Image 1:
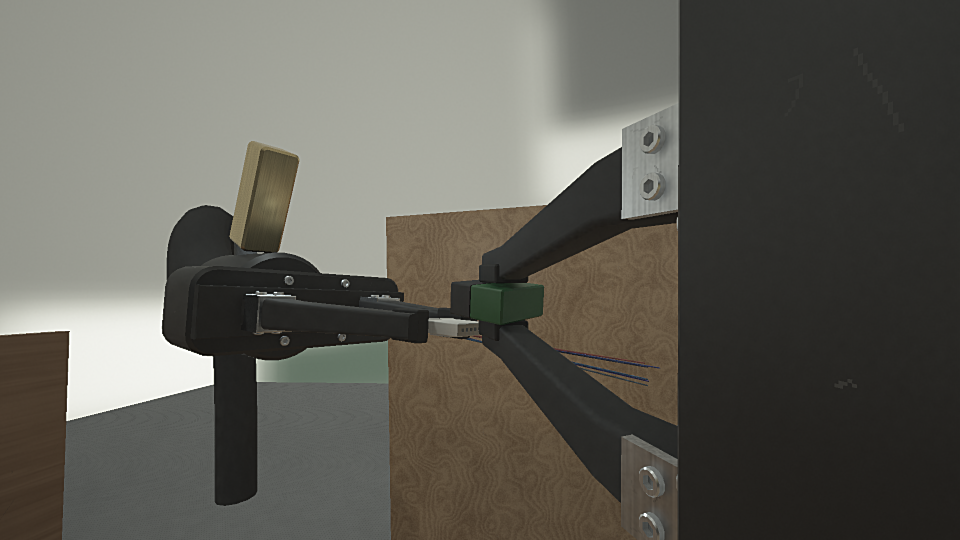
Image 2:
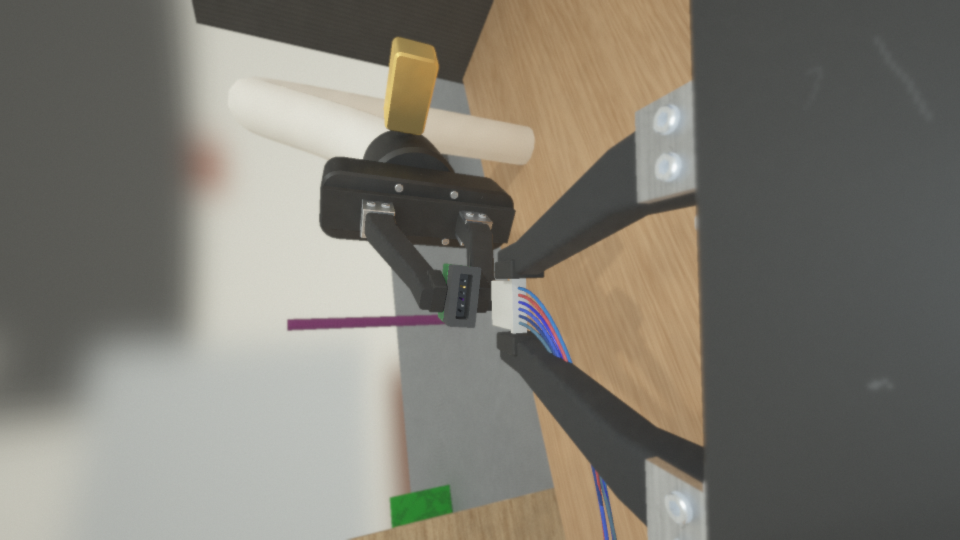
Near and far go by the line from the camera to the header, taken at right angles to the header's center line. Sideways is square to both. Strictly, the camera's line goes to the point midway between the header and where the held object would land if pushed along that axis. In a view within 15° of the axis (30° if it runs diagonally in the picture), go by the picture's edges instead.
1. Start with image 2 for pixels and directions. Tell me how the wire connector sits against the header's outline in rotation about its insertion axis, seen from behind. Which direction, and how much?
Counterclockwise, 7 degrees

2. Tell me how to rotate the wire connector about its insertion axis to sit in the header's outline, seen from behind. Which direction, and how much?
Clockwise, 7 degrees

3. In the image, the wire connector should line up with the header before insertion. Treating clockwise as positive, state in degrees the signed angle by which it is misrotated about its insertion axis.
-7°

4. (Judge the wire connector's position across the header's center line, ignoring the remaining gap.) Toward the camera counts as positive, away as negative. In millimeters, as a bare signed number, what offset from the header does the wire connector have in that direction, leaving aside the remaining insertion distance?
-13

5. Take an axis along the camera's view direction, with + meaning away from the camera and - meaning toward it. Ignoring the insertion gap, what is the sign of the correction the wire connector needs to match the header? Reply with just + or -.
-

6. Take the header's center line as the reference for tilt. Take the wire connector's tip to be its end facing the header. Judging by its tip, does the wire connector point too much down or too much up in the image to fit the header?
down

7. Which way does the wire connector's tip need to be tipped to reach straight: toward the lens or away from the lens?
Away from the lens, by 3°.
